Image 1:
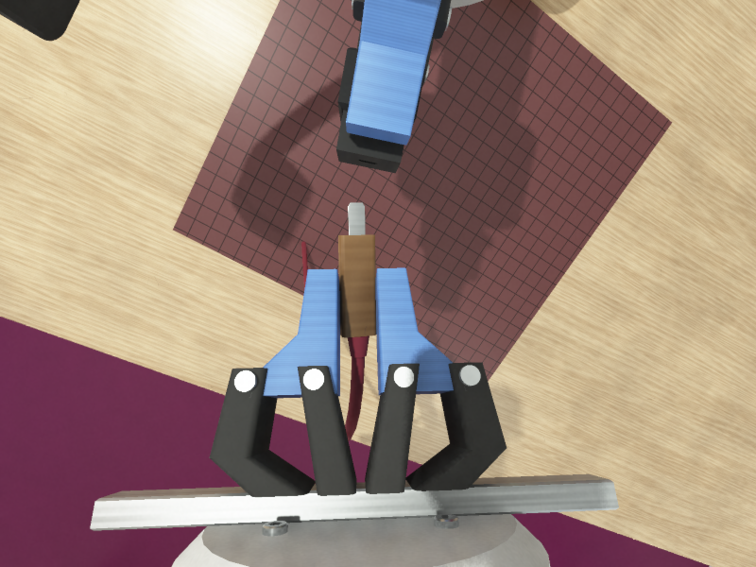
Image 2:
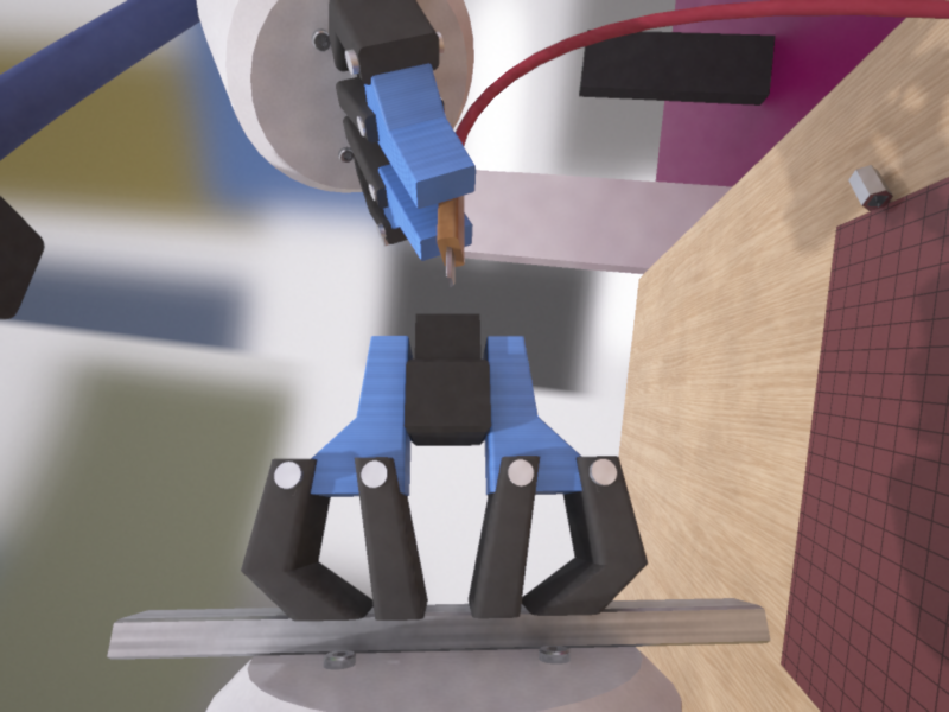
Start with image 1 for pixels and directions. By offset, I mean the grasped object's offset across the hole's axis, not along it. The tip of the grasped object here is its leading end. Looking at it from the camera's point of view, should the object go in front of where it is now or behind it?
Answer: front
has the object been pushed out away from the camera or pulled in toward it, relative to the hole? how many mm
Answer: pushed out away from the camera, 0.7 mm
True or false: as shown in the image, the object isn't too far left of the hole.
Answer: False
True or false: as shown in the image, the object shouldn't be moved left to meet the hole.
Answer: True
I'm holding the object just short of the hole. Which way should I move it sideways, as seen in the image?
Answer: Right.
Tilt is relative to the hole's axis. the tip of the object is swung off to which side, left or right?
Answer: left
